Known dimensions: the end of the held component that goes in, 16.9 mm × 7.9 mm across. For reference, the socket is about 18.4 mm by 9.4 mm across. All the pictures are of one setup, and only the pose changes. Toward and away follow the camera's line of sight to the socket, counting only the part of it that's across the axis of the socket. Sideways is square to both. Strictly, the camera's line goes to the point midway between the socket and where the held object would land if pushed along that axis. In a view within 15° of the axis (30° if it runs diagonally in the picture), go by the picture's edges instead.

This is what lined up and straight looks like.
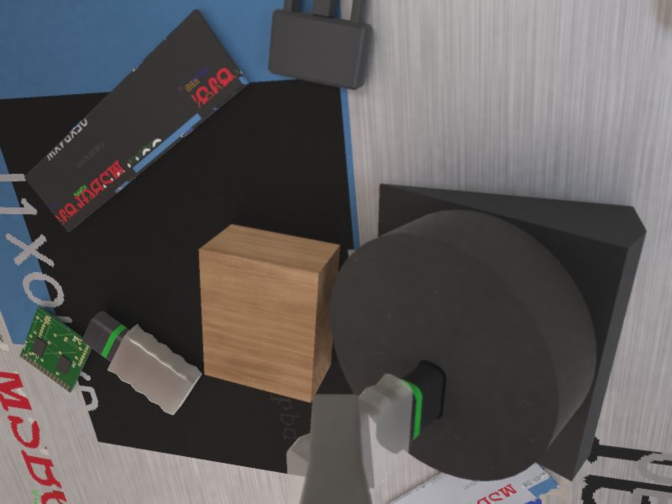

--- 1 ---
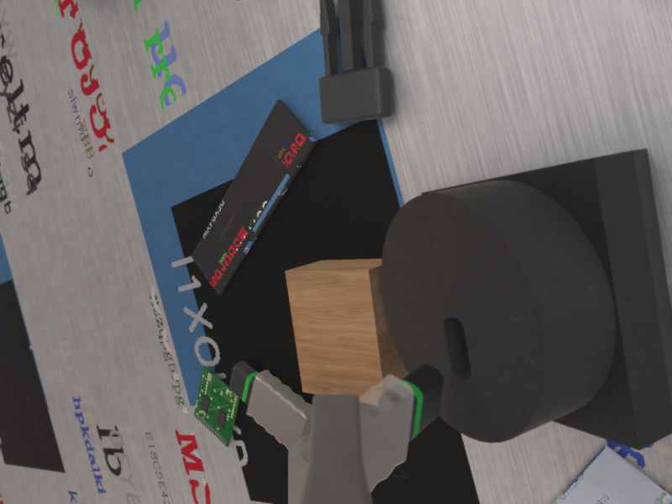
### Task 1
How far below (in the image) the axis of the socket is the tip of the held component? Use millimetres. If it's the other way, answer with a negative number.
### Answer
+8.4

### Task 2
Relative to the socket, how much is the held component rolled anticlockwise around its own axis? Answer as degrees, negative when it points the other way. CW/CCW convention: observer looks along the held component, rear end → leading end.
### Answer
-26

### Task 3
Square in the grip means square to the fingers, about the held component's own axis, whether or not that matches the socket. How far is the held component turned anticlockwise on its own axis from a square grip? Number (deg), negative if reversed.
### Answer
-3

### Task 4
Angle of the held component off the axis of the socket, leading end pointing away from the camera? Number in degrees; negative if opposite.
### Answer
+15

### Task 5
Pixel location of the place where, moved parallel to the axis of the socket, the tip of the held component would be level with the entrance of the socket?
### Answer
(463, 377)

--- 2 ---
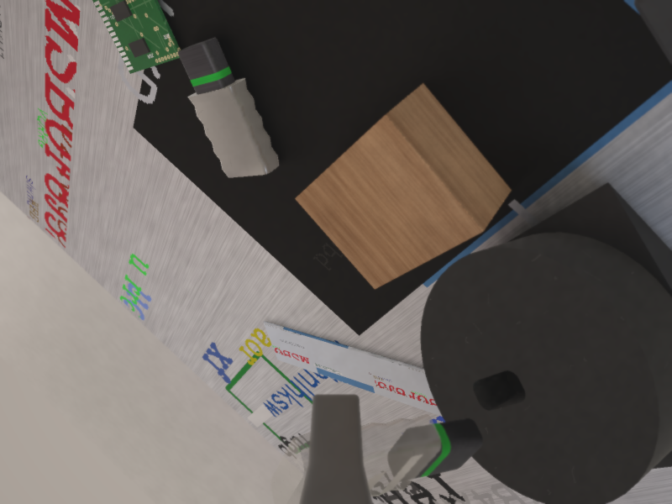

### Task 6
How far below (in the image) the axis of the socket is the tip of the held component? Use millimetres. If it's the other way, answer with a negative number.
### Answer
+7.3

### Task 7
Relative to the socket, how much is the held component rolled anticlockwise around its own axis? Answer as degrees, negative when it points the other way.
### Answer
+21

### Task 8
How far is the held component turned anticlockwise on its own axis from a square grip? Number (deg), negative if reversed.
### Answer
-23

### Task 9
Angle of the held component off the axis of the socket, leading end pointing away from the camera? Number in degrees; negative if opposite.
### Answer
-3

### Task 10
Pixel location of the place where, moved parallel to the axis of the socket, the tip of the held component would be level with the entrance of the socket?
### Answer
(509, 415)

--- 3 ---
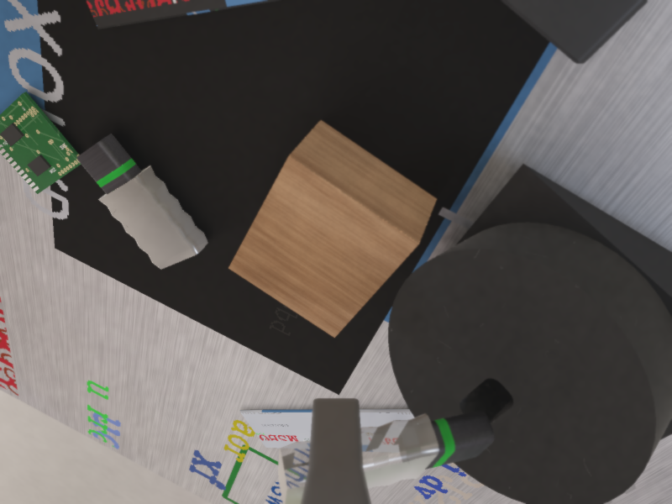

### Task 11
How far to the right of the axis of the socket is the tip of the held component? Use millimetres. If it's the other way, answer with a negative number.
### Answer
+4.2

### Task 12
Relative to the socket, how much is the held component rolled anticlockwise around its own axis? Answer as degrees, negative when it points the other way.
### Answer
+2

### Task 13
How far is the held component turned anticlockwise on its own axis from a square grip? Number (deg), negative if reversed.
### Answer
-30

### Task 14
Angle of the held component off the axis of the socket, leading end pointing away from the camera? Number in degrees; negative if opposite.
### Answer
-17

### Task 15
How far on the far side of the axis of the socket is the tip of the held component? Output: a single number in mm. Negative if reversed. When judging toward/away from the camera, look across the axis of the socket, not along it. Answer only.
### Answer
-3.1

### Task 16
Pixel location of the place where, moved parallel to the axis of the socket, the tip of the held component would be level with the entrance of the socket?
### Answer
(503, 409)

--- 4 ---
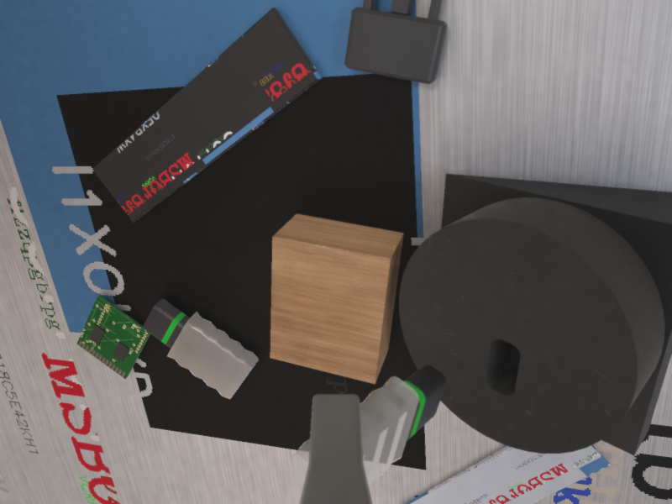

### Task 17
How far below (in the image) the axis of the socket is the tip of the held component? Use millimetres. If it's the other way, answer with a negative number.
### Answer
-8.6

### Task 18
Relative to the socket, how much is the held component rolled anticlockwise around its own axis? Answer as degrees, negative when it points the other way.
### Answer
-11

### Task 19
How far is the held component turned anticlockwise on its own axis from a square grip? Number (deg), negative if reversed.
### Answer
-11

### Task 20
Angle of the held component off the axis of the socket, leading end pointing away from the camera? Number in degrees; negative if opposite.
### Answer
0

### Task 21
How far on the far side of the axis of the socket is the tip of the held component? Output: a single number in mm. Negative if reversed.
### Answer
+5.7

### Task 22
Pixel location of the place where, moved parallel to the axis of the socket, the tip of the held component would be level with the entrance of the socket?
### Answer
(471, 355)

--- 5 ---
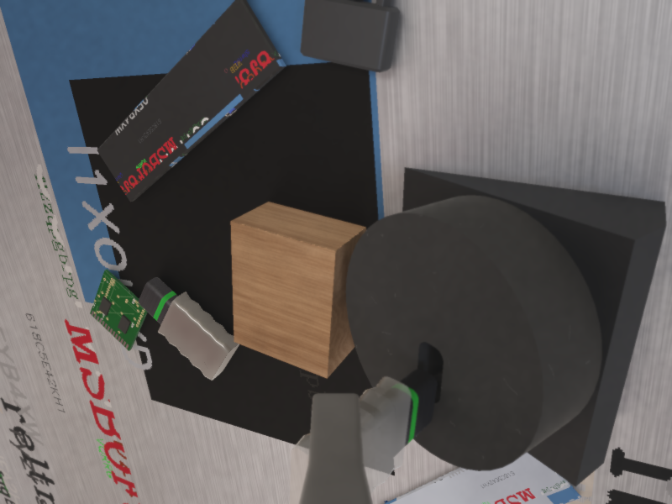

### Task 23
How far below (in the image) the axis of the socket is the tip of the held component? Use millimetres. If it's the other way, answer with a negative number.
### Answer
+4.7

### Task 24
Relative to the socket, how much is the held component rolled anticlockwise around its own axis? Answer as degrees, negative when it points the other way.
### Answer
0

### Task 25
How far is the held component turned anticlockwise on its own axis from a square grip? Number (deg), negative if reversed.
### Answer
-1

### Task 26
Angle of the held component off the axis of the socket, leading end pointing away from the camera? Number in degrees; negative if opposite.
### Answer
+12

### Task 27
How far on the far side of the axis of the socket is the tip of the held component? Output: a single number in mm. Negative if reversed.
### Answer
+5.8

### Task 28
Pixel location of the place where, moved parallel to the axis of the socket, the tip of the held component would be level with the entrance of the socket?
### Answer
(427, 393)

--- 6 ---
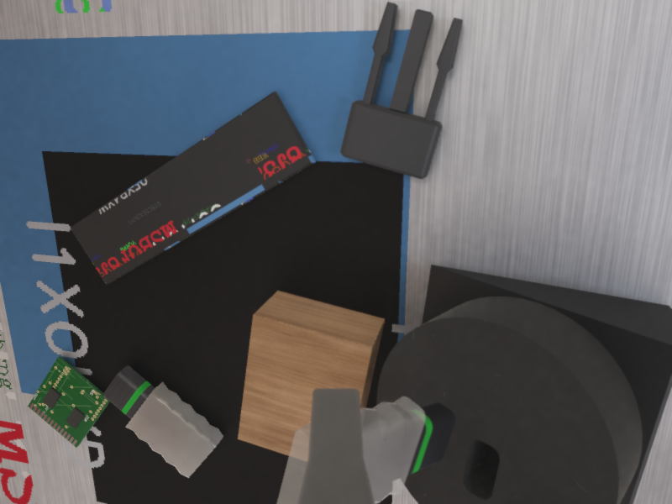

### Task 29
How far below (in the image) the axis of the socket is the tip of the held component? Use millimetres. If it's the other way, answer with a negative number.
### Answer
-14.8

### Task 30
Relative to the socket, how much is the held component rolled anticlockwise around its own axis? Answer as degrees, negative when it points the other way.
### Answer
-4

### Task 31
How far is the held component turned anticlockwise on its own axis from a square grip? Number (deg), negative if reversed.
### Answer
-2

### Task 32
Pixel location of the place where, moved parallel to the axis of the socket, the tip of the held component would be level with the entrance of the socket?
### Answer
(456, 417)

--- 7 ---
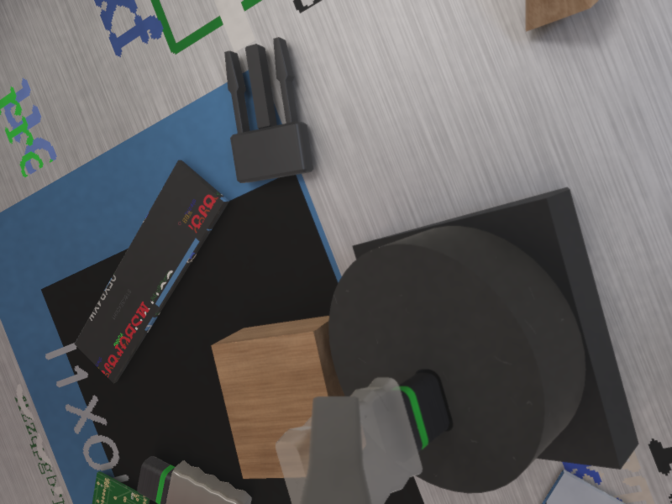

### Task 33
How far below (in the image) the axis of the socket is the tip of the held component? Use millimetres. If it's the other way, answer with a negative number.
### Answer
-0.1

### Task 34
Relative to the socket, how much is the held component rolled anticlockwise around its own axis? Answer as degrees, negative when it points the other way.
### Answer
0

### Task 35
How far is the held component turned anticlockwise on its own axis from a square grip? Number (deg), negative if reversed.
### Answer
+27

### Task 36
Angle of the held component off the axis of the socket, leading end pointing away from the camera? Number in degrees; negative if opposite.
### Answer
0

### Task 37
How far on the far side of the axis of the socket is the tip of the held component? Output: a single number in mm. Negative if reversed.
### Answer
+0.1

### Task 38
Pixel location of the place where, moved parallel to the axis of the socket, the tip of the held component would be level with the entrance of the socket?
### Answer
(433, 400)
